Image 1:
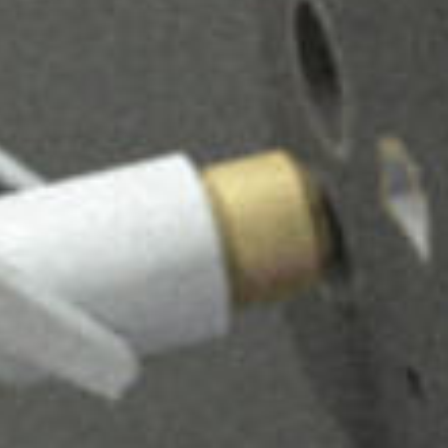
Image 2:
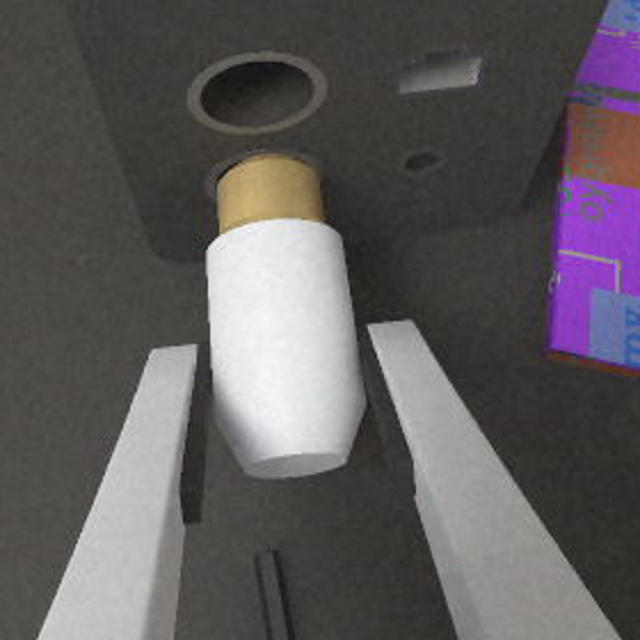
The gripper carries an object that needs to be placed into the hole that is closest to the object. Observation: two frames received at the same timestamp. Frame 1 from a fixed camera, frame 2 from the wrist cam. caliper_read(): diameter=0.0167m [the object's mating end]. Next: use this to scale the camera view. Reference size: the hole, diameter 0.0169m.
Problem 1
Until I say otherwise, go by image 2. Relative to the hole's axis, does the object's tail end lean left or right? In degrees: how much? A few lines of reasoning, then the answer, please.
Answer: Tip at [267, 172]
30 mm back along its center line: [284, 352]
If it were straight, that would be at [289, 352]
The difference has a component of 4.5 px left
At about 6.92 px/mm, that's 4.5 / 6.92 = 0.7 mm
Its tail end leans asin(0.7 / 30) = 1° that way, so its tip points right
Answer: left, 1°
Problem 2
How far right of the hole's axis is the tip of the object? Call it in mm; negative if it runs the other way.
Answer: 0.6
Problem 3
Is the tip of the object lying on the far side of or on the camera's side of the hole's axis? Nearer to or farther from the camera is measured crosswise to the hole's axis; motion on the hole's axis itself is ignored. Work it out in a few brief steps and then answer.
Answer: Image 2: tip at [267, 172], hole at [264, 180]
Image 1: tip at [314, 217], hole at [332, 253]
Let g be the gap along the axis, d the offset away from image 2's camera, and s the offset to the right in image 2
s ≈ 0.6 mm
In image 2 it looks -1.3 mm out along the axis: 0.87 g + 0.49 d = -1.3
In image 1 it looks -4.5 mm across the axis (down is positive): 0.8 d + 0.6 s = -4.5
Solving: g = 1.9 mm, d = -6.1 mm
Answer: camera's side
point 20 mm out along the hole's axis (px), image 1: [172, 295]
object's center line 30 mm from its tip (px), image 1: [68, 278]
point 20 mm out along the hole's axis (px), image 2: [278, 290]
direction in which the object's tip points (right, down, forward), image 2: [-0.11, -0.81, 0.57]
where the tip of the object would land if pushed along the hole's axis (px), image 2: [265, 162]
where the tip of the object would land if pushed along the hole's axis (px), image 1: [330, 213]
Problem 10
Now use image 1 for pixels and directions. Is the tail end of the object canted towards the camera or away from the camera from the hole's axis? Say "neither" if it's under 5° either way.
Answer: neither
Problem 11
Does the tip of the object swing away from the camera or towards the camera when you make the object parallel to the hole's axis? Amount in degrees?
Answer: away, 1°
